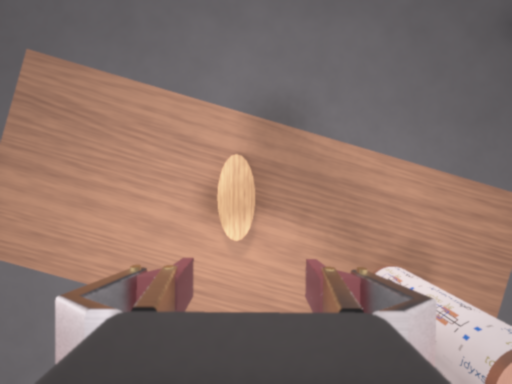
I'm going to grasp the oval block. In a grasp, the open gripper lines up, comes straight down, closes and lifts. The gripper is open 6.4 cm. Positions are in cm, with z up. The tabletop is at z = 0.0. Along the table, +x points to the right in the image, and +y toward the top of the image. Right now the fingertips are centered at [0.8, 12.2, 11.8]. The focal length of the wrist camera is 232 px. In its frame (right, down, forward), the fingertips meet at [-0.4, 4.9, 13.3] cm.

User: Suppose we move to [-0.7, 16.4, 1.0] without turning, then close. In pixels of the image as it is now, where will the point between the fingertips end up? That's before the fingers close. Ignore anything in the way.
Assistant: [237, 197]

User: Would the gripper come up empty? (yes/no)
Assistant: no
